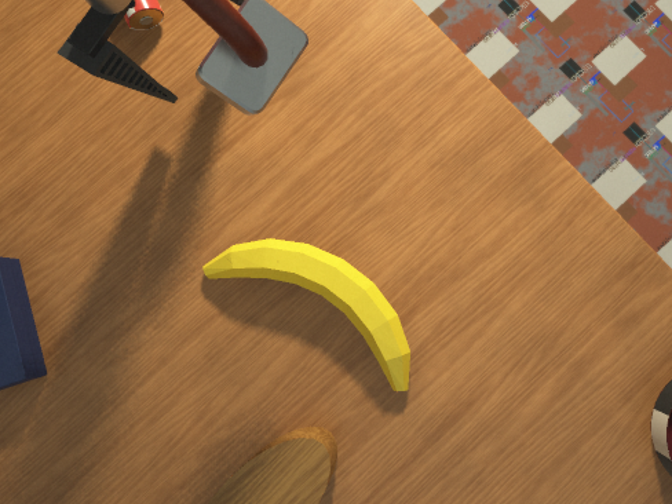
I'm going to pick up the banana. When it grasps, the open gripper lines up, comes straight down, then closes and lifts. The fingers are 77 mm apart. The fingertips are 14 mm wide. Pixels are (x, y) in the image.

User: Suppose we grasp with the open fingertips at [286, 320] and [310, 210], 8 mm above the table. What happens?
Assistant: It's held firmly, and lifts cleanly.
